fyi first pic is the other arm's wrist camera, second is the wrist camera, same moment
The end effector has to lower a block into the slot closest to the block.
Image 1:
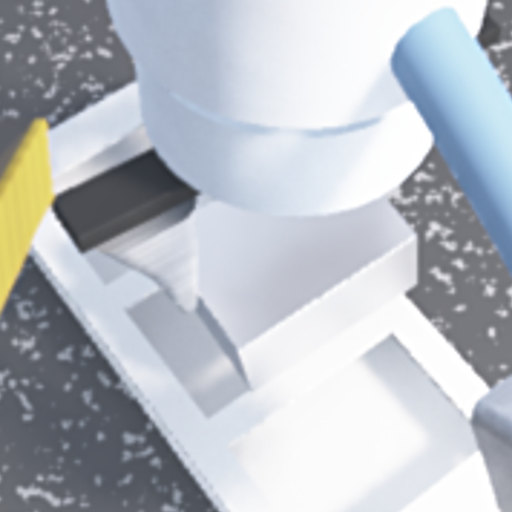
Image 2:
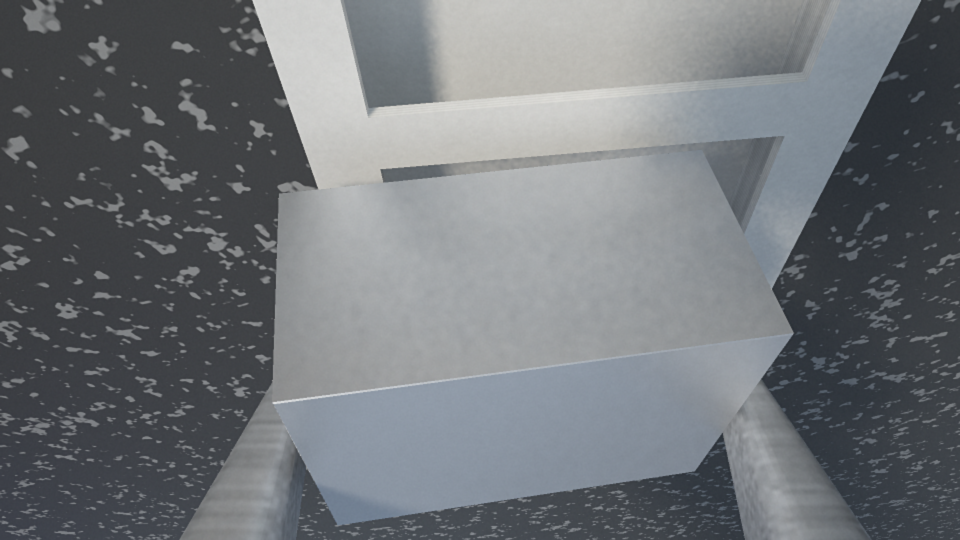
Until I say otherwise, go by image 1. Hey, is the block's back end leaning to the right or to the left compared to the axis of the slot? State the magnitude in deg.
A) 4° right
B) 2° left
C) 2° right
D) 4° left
D

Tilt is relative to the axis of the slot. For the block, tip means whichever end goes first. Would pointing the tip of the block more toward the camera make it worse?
No

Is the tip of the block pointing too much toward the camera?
No

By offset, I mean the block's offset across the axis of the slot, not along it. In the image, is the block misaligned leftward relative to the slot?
No

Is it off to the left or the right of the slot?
right

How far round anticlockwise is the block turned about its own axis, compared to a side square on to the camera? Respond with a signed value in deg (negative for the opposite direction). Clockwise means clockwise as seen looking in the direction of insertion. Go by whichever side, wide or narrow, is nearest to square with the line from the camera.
24

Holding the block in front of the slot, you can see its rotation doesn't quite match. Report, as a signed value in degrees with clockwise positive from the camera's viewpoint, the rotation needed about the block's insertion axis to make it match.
-3 degrees

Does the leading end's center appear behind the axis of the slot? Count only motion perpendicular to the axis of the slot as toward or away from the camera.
Yes

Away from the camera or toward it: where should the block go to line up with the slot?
Toward it
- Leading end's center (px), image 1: [295, 283]
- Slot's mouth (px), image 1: [247, 307]
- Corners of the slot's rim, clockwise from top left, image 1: [123, 308], [283, 206], [371, 305], [207, 419]
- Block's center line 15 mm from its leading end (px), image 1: [290, 256]
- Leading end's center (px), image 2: [492, 265]
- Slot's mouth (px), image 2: [573, 246]
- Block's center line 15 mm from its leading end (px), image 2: [512, 361]
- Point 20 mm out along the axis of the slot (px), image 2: [596, 367]
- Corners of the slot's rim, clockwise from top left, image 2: [380, 169], [784, 135], [715, 303], [417, 327]
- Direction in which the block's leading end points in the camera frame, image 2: [-0.15, -0.79, 0.59]
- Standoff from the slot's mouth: 5.6 mm
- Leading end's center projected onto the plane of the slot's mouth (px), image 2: [489, 234]
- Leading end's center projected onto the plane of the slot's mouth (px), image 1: [295, 293]

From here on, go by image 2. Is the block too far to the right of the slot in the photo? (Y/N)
N

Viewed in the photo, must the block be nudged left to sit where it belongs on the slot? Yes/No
No

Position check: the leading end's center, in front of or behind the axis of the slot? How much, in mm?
5.6 mm in front

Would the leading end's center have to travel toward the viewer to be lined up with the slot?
No
